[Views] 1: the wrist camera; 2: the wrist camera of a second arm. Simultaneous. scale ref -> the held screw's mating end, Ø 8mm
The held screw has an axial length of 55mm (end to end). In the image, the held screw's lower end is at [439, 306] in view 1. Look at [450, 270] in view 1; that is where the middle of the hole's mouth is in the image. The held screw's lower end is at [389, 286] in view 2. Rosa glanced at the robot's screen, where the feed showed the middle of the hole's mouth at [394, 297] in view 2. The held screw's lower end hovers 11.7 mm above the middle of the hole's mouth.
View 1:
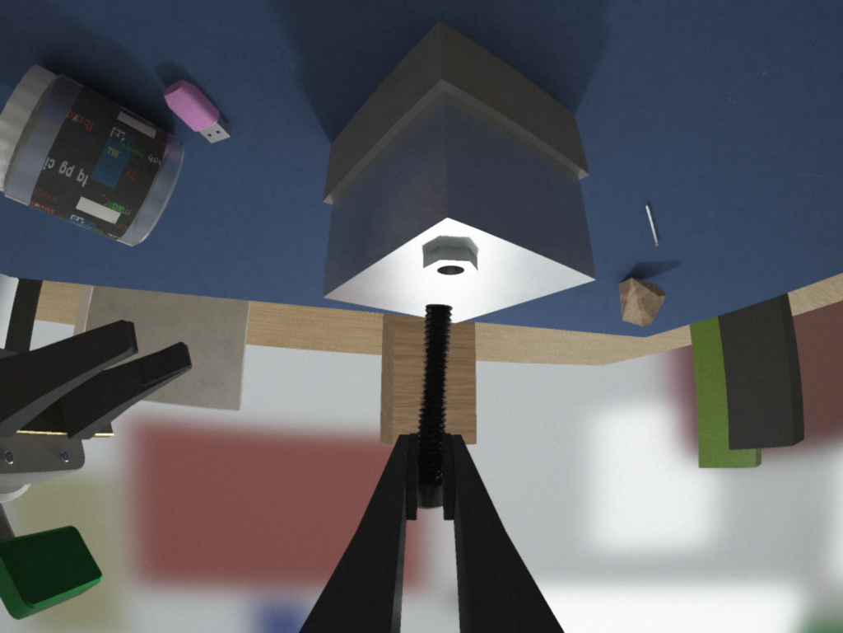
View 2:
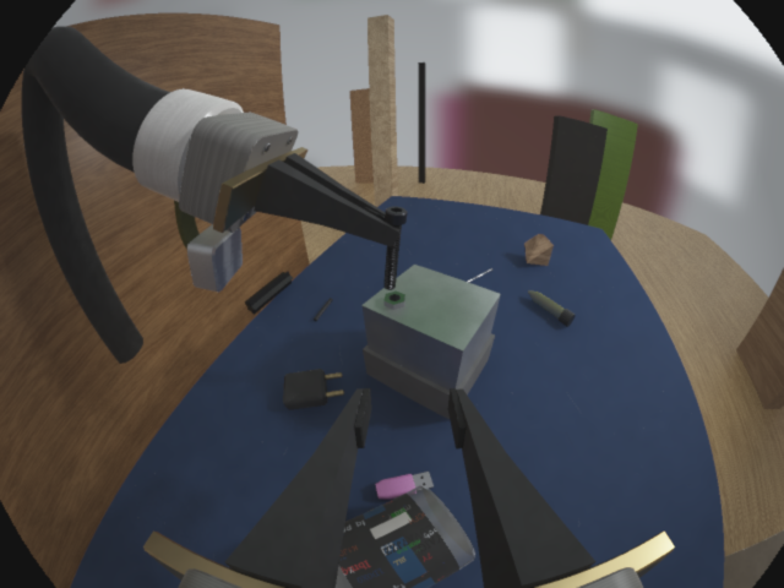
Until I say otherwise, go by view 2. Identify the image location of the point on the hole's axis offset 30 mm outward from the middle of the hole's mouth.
[393, 260]

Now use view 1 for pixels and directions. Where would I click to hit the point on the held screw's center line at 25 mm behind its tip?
[433, 397]

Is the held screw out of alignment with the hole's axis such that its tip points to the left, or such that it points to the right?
Right

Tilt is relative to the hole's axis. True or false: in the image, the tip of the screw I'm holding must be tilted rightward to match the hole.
False

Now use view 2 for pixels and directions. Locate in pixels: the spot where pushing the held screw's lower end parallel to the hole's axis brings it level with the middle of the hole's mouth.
[390, 300]

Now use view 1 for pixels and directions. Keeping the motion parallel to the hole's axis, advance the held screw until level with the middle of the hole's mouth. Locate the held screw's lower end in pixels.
[438, 266]

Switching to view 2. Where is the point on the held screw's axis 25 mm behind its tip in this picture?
[392, 254]

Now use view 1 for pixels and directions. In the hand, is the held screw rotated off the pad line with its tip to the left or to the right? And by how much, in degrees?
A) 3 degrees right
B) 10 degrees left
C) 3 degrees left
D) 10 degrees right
A

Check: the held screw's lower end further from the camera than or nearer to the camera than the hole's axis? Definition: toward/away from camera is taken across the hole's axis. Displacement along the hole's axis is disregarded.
Nearer

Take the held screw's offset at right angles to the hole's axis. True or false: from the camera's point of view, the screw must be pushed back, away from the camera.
True

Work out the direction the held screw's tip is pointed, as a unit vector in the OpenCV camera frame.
[0.06, -0.99, 0.15]

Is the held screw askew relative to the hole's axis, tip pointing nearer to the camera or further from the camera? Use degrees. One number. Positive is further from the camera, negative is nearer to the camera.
-6

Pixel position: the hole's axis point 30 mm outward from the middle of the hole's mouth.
[451, 373]

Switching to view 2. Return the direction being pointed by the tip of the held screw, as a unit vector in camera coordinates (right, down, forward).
[-0.10, 0.75, 0.66]

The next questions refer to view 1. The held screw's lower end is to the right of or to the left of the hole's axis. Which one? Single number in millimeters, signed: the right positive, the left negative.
-3.4

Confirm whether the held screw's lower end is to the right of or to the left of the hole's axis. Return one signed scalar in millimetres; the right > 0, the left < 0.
-3.4
